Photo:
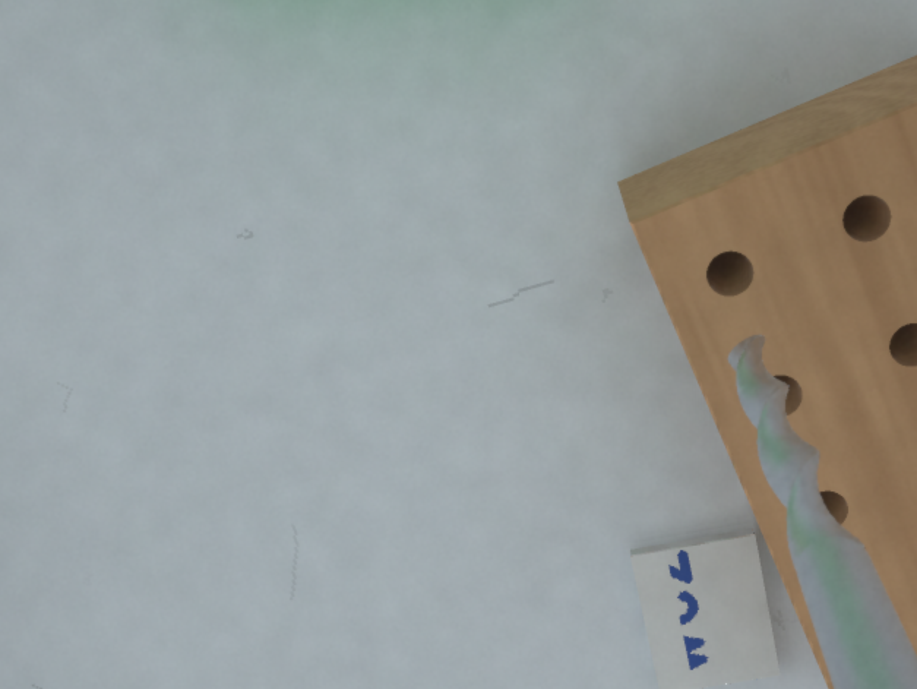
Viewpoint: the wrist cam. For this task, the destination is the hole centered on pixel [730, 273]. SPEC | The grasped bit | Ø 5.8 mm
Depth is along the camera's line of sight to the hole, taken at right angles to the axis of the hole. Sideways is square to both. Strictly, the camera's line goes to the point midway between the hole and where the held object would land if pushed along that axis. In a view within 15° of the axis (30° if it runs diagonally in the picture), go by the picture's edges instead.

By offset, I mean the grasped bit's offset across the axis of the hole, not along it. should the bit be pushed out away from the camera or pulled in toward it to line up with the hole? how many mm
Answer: pulled in toward the camera, 8 mm
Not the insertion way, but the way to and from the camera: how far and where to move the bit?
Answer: 8 mm closer to the camera
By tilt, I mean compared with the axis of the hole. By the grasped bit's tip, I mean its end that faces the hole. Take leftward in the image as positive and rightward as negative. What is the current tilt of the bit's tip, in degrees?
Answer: -3.1°
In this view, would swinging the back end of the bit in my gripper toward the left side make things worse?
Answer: Yes
